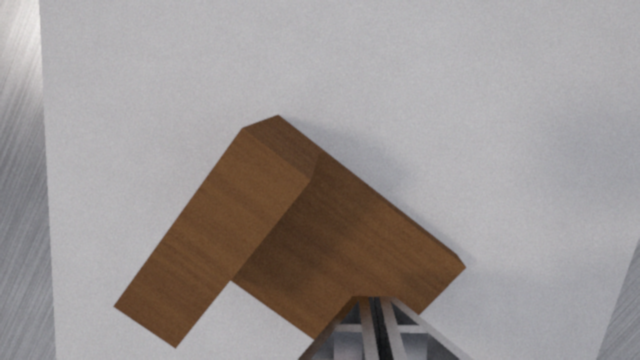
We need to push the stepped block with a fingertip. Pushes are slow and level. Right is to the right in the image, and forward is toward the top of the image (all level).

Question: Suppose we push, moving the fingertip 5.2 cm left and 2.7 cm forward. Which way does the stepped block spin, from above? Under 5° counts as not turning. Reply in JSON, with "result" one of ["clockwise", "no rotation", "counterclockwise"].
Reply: {"result": "no rotation"}

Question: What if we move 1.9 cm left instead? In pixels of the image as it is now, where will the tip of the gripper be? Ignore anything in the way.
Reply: [310, 311]
